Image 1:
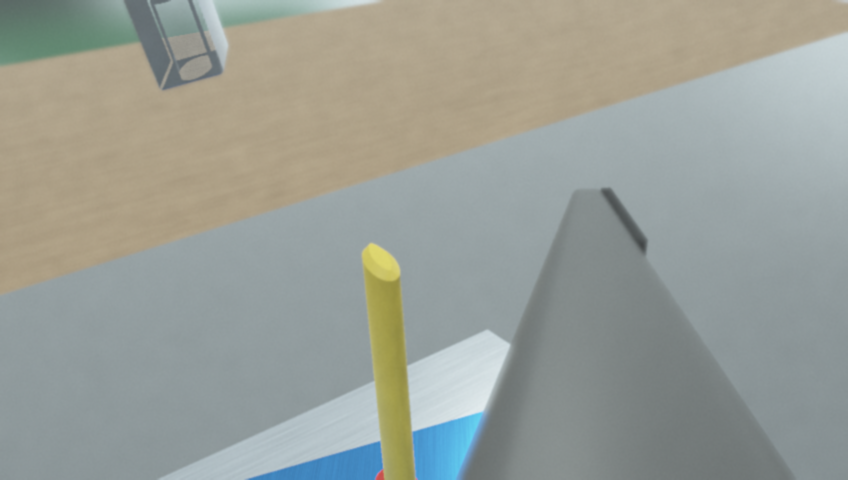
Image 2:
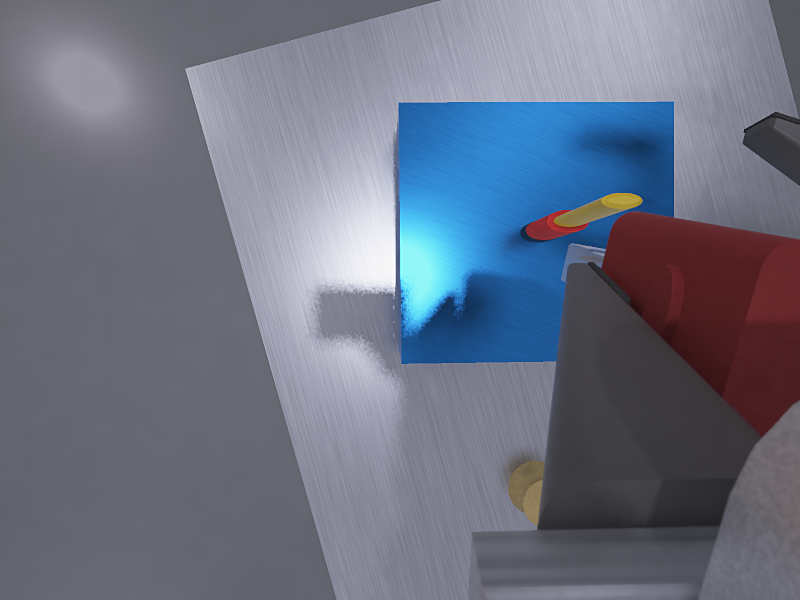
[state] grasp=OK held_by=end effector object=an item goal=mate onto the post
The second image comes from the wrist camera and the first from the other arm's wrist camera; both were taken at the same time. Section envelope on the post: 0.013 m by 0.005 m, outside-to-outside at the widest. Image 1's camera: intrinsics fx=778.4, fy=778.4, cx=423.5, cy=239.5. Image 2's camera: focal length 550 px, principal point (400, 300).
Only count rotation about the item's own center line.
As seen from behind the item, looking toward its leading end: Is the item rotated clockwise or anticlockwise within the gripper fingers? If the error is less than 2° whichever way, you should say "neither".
Clockwise
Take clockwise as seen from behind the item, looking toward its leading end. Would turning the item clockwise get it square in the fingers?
No
